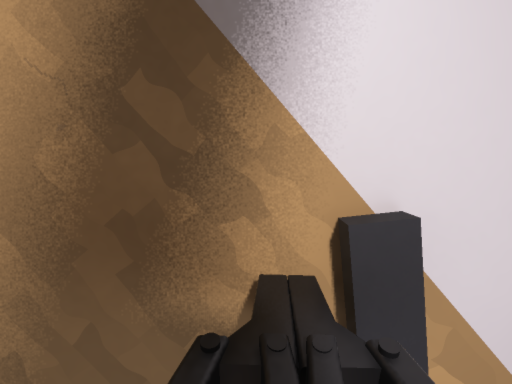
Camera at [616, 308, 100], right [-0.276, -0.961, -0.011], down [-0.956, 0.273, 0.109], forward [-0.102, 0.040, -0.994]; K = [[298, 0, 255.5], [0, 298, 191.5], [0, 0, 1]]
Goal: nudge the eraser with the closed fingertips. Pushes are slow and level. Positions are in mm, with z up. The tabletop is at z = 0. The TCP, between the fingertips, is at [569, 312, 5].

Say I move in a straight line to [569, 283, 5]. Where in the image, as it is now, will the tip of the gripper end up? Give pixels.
[370, 276]

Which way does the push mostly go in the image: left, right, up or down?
right

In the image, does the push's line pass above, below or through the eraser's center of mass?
Above it

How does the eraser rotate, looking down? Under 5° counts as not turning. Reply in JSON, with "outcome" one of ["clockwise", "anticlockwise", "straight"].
{"outcome": "clockwise"}
